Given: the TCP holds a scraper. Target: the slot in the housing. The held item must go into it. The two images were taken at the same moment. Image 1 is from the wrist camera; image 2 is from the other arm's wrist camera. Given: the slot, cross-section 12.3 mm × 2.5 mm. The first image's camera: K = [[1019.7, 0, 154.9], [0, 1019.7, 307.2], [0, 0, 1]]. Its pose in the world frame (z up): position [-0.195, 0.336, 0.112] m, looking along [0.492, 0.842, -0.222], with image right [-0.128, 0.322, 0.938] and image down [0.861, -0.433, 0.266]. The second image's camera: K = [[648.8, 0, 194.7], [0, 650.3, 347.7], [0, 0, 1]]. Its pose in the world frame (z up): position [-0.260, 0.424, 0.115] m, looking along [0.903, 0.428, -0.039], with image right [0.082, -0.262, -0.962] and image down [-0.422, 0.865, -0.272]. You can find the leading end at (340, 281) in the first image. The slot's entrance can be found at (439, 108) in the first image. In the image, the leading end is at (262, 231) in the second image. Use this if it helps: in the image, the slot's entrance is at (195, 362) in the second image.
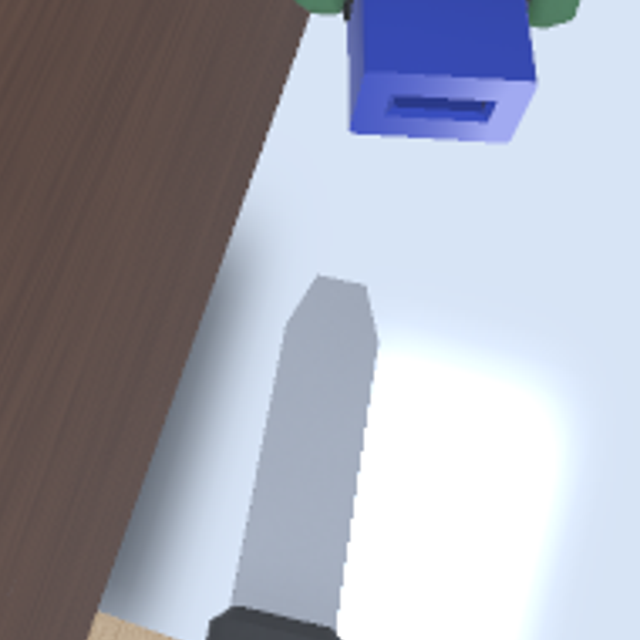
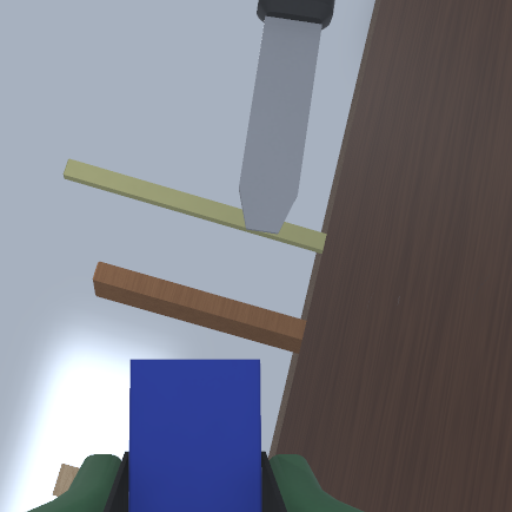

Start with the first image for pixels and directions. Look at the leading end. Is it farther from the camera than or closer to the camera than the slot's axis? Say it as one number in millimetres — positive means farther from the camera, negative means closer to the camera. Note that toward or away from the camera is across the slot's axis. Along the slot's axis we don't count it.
1.2

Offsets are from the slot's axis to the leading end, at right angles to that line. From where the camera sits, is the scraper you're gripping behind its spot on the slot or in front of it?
Behind

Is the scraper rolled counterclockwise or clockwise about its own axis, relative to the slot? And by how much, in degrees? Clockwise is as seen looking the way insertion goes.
0.0°

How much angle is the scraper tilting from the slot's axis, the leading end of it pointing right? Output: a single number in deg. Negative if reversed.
8.7
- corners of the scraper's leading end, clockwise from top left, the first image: (317, 274), (365, 284), (364, 287), (316, 278)
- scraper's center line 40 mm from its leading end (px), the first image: (287, 589)
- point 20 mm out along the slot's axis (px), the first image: (448, 232)
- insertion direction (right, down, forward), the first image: [0.08, -0.87, 0.49]
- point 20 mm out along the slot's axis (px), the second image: (195, 254)
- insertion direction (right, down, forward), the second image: [0.00, 0.99, -0.11]
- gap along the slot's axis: 25.7 mm
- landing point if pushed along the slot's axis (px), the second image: (263, 364)
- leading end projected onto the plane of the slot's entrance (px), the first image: (339, 123)

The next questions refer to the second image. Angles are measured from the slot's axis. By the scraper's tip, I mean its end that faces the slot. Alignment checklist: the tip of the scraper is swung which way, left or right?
left
